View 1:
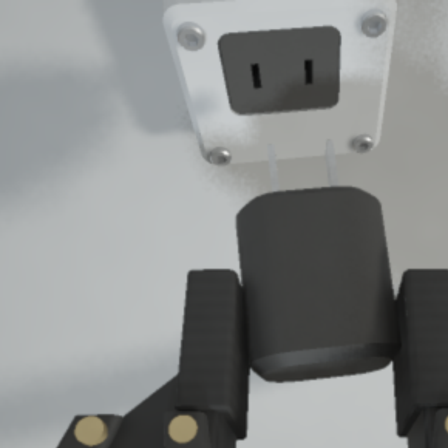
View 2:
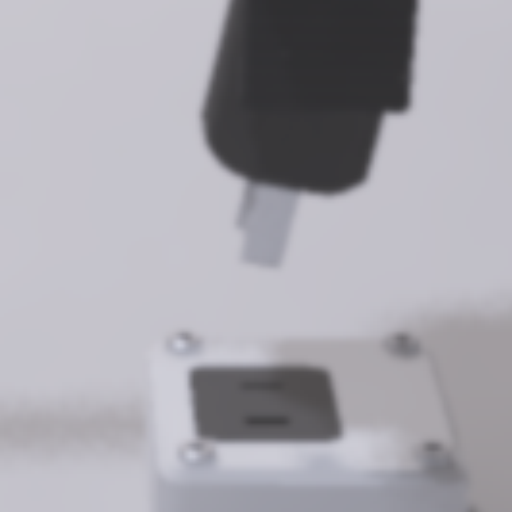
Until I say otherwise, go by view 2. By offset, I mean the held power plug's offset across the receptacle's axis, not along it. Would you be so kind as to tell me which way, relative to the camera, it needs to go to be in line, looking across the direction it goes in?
Toward the camera

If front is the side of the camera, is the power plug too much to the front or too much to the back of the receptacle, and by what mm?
Too much to the back, 1.2 mm.

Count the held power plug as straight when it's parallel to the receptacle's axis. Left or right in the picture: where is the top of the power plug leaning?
Right

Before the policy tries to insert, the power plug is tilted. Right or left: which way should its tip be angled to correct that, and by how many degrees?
Right, 11.4 degrees

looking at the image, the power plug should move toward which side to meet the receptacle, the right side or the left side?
the right side

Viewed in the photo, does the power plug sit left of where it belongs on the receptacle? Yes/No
Yes

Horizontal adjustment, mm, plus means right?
2.1 mm
